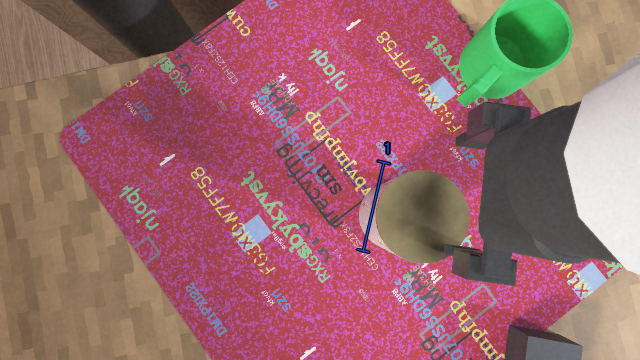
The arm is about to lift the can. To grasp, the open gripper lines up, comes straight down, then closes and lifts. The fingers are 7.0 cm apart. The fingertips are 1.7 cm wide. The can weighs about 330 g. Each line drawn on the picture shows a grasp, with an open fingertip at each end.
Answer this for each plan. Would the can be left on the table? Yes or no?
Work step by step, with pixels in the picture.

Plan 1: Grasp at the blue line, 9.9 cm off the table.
Open fingertips: (363, 250) and (383, 162)
Way in: clear.
The fingers overlap it by 2.3 cm from their tips.
They meet a corner or a slope.
That's too steep for friction to hold.
Answer: Yes
